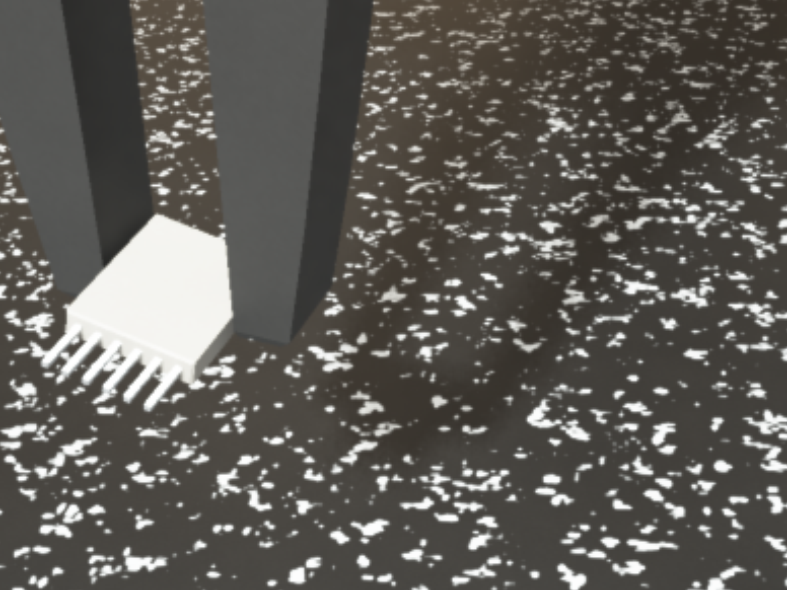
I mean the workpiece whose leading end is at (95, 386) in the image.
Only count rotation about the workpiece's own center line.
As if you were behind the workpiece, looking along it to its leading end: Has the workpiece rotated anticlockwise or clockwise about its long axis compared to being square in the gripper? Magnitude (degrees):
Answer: 11 degrees anticlockwise

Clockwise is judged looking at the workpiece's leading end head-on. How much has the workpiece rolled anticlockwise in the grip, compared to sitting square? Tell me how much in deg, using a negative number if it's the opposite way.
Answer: -11

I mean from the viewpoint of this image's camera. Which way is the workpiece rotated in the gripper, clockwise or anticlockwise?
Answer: clockwise

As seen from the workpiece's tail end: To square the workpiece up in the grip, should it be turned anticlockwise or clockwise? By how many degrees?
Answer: 11 degrees clockwise
